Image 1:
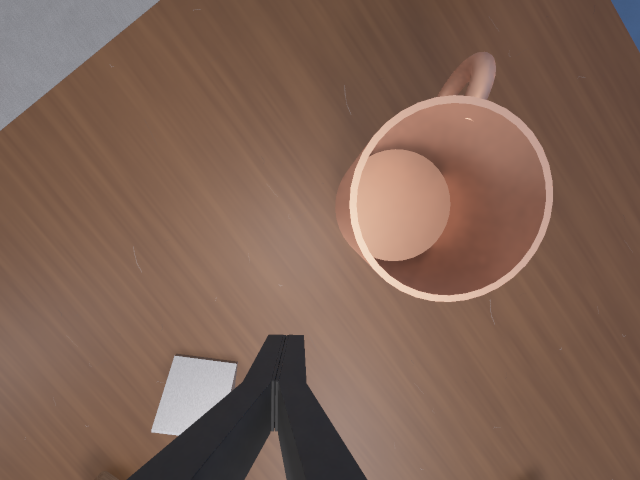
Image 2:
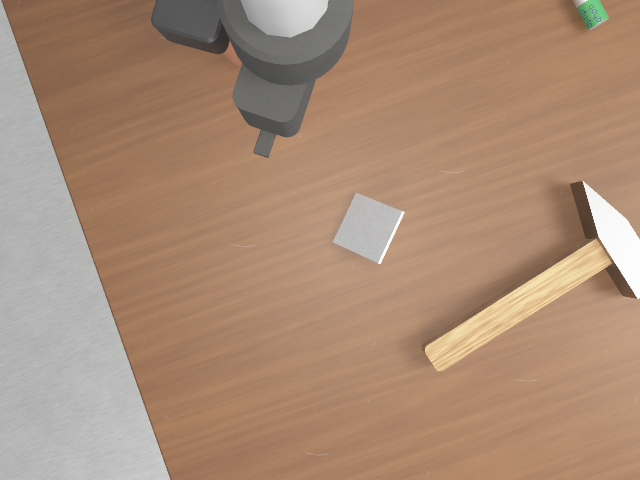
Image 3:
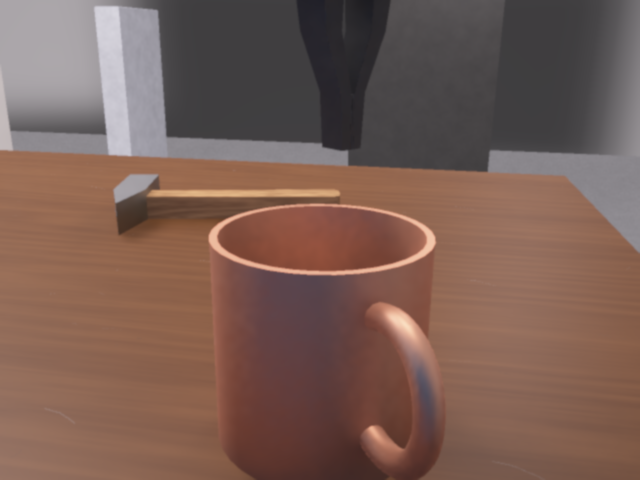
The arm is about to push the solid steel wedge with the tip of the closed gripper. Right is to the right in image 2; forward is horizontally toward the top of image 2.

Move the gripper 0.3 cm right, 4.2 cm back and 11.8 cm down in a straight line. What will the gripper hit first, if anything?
The table
